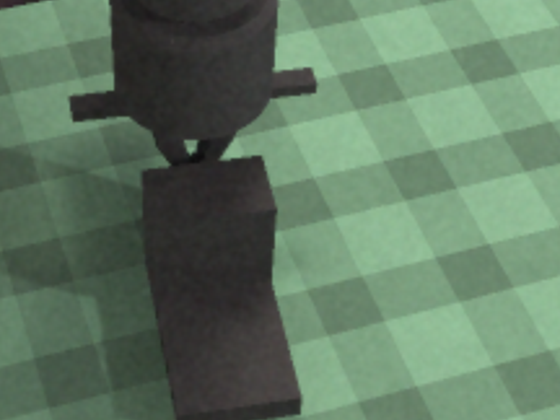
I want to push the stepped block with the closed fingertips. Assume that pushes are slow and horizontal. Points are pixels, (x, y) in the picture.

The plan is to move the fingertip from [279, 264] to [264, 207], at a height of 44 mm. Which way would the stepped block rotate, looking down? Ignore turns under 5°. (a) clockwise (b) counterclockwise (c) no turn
b
